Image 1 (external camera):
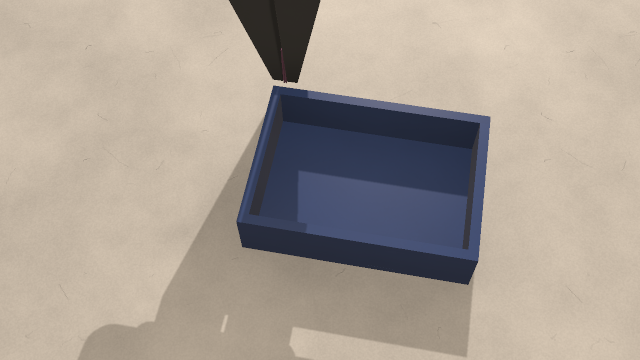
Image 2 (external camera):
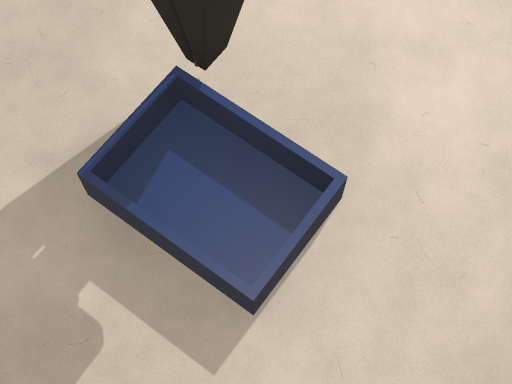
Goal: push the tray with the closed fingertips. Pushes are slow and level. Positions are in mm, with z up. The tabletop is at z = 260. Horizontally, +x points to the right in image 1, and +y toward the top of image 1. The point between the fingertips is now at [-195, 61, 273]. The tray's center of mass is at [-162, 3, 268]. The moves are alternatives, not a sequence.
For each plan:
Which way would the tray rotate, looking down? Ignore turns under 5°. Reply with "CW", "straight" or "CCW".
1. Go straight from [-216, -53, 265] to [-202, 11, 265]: CW
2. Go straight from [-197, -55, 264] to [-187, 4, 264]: CW
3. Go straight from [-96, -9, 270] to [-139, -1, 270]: straight
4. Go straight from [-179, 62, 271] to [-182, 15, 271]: CCW
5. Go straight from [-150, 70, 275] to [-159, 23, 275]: straight
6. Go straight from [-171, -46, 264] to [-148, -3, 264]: CCW
